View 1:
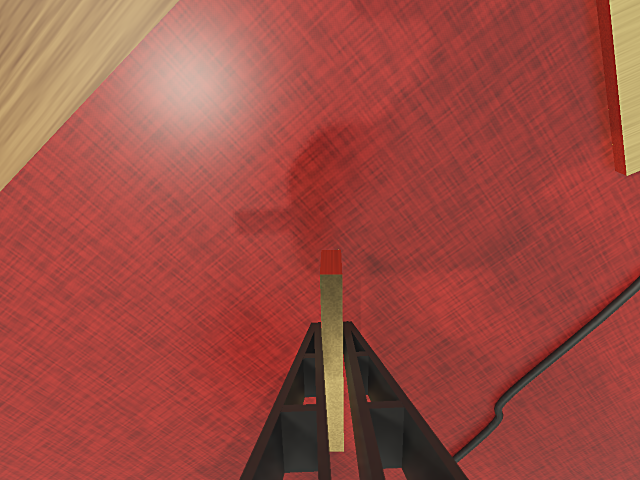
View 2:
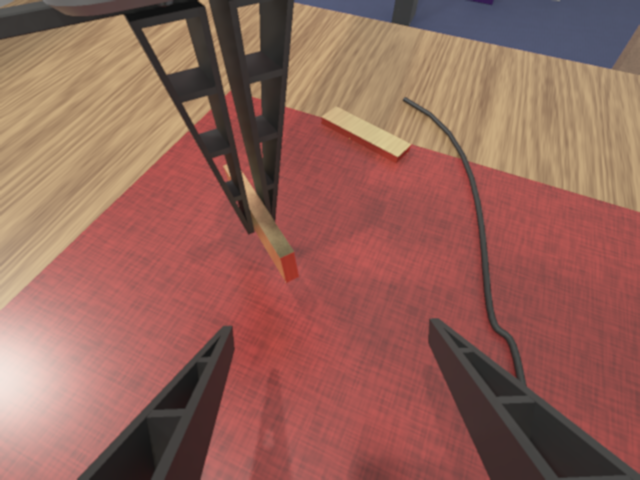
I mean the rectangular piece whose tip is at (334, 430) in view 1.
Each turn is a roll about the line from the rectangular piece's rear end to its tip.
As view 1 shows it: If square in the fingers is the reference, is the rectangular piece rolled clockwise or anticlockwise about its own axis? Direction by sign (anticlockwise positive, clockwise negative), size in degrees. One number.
-3
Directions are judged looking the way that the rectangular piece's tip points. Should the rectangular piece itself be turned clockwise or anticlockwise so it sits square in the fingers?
Anticlockwise
